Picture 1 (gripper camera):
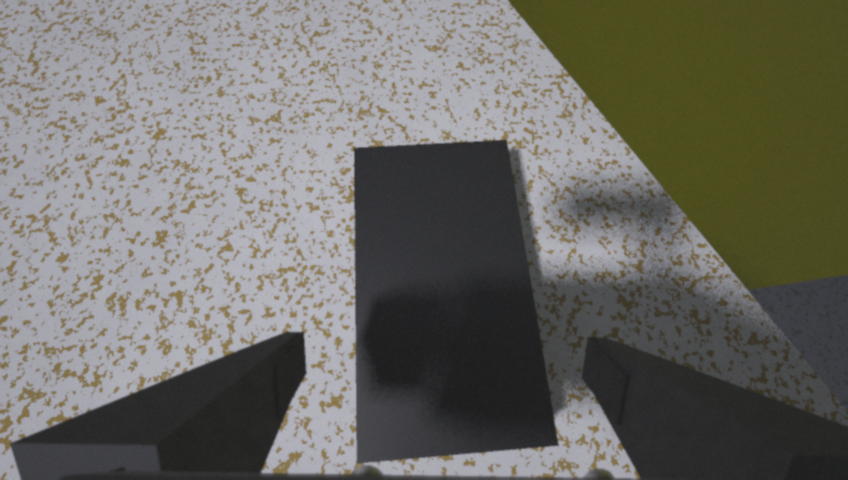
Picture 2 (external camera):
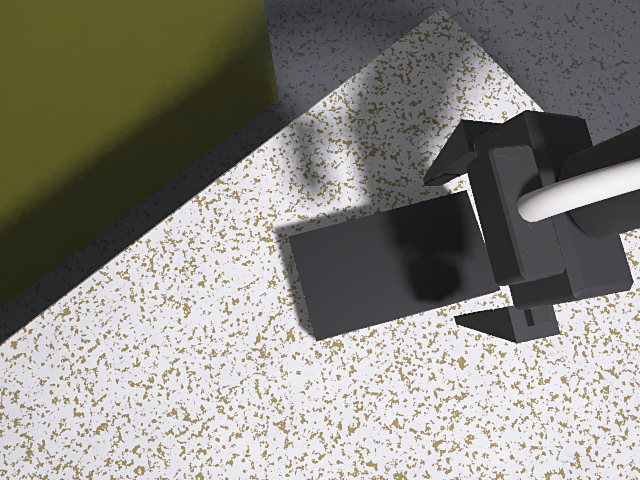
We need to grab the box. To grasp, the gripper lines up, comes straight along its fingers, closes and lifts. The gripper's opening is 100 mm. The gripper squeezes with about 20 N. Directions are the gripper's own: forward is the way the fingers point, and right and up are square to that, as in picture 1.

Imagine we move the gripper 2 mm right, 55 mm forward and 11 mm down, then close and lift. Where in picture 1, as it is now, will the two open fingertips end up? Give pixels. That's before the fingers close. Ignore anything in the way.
(346, 313) and (534, 317)

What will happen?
It's held firmly, and lifts cleanly.
